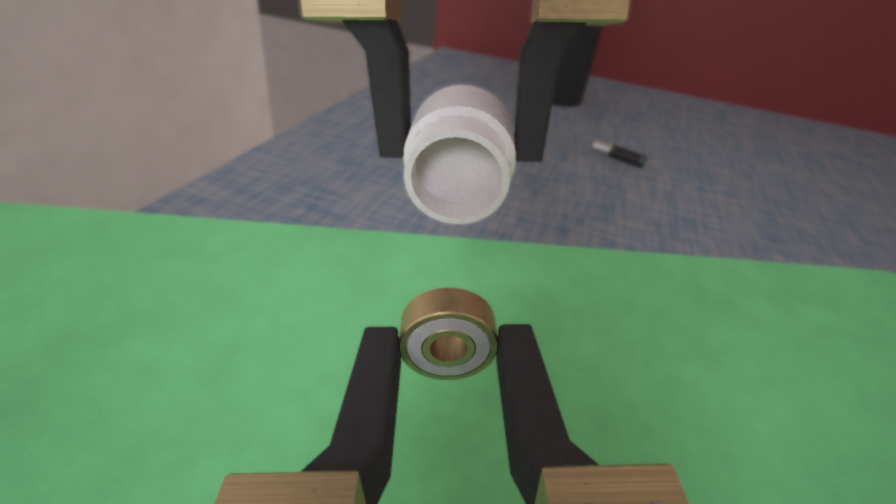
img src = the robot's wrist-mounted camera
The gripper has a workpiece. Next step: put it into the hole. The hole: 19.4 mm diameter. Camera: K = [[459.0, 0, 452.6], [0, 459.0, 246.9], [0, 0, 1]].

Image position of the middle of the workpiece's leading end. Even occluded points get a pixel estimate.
(448, 323)
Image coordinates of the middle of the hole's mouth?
(456, 180)
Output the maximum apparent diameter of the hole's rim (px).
91
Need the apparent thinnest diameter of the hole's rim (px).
81
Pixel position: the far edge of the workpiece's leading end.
(444, 354)
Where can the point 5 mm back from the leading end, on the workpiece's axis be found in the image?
(448, 342)
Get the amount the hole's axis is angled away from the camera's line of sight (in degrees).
29
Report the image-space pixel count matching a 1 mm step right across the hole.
4.7
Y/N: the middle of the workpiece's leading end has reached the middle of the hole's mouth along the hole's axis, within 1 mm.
no
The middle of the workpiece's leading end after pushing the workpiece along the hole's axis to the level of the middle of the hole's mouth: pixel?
(456, 253)
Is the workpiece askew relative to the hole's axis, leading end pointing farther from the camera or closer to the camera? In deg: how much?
2° farther
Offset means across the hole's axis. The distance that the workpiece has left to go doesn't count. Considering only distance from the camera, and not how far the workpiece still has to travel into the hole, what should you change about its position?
Move it closer to the camera
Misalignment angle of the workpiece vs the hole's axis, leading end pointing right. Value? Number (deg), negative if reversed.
-5
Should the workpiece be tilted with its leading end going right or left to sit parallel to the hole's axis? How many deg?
5° right
